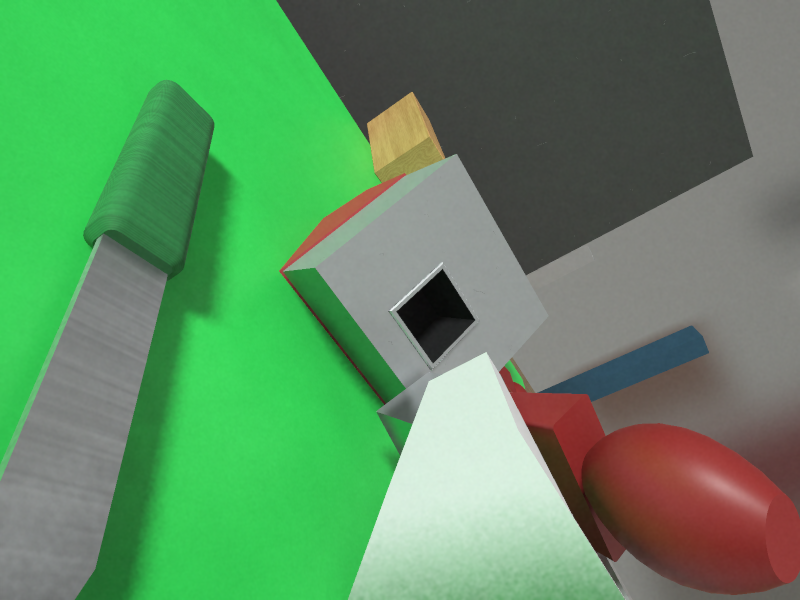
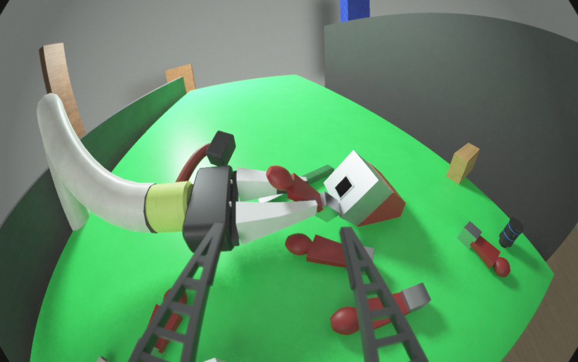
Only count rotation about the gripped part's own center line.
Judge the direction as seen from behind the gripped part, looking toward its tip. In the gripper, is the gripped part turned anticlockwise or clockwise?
clockwise
